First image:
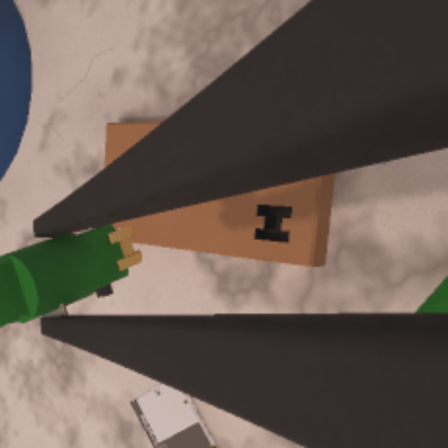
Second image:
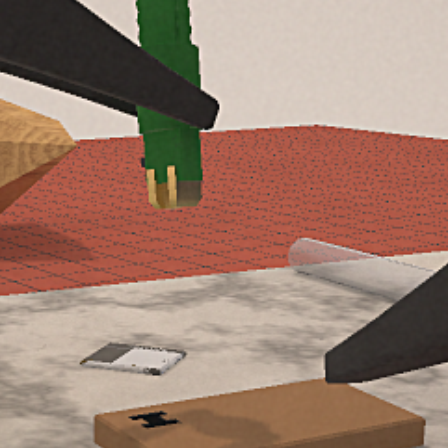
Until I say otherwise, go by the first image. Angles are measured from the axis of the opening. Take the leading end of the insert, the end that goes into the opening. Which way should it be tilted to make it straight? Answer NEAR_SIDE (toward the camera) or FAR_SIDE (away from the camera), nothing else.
FAR_SIDE
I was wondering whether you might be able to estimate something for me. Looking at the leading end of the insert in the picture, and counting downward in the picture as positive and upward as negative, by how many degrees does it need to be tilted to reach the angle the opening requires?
+12°
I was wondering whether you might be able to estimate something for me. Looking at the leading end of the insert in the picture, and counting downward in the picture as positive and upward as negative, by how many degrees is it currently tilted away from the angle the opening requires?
-12°
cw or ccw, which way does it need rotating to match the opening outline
cw
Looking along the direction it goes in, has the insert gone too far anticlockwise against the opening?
Yes
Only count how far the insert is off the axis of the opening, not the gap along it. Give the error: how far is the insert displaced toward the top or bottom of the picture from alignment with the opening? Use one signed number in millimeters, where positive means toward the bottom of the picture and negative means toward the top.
+3.1 mm
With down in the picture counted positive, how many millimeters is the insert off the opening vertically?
3.1 mm
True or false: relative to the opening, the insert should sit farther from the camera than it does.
False
